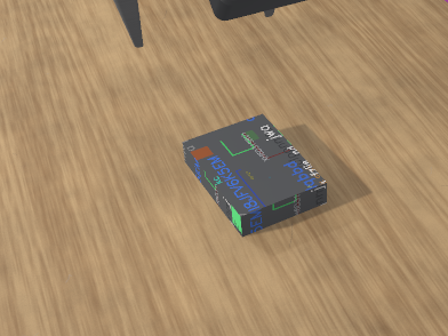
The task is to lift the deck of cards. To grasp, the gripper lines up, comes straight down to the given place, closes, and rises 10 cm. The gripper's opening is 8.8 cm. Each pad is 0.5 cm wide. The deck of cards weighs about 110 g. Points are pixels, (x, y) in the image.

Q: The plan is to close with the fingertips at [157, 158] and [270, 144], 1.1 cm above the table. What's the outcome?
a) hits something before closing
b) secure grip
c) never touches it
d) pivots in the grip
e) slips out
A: a
